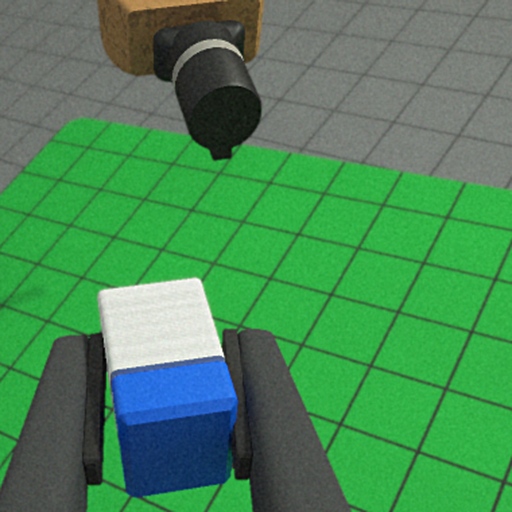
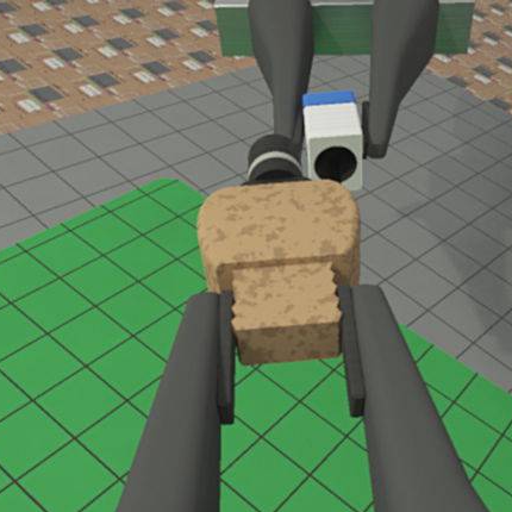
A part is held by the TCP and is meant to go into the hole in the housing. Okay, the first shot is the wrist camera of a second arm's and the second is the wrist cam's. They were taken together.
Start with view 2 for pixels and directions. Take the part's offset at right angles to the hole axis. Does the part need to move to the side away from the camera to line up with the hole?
Yes

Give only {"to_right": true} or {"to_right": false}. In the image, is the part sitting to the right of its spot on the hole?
{"to_right": false}

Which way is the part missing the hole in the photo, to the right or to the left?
It's missing it to the left.

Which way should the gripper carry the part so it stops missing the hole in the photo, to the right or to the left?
It should carry it to the right.

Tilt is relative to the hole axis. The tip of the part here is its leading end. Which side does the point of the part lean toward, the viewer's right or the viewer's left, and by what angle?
The viewer's left, 1.6°

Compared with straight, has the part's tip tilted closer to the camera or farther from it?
Farther from the camera.

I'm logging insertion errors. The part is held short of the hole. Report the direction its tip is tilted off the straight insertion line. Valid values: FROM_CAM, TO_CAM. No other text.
FROM_CAM
